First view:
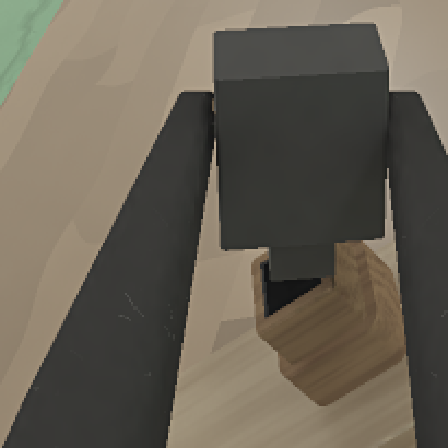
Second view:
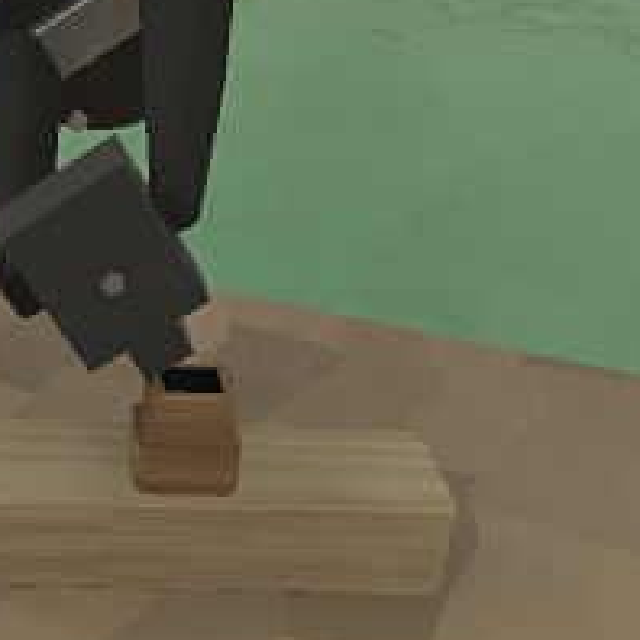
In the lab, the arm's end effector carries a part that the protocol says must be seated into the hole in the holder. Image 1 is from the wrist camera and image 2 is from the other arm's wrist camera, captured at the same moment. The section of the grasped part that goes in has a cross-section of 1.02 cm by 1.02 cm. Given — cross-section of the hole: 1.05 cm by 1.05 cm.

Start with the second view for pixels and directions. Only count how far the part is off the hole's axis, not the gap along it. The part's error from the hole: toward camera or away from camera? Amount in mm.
Away from camera, 1 mm.

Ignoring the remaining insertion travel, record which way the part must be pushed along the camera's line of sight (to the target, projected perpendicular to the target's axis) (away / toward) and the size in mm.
Toward, 1 mm

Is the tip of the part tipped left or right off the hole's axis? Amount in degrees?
right, 35°

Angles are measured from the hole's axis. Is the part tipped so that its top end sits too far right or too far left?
left

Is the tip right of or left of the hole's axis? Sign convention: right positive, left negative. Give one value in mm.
-5

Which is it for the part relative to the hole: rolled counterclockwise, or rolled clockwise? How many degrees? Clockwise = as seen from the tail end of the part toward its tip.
0°

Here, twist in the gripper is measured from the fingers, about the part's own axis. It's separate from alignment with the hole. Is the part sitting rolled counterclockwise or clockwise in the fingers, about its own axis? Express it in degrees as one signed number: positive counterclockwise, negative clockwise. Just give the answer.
6

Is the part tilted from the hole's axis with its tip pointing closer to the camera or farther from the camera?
farther
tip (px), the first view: (299, 256)
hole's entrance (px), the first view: (289, 273)
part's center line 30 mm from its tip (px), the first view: (298, 95)
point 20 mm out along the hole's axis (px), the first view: (215, 202)
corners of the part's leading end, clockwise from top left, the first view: (268, 237), (326, 233), (333, 276), (271, 281)
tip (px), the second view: (167, 354)
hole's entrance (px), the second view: (190, 379)
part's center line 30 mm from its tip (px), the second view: (81, 224)
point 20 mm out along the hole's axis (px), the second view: (202, 274)
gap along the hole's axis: 4 mm
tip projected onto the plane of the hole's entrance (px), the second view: (165, 373)
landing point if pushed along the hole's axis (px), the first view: (313, 269)

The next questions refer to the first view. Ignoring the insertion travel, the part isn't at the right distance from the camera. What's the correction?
Move it farther from the camera.

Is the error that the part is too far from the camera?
No
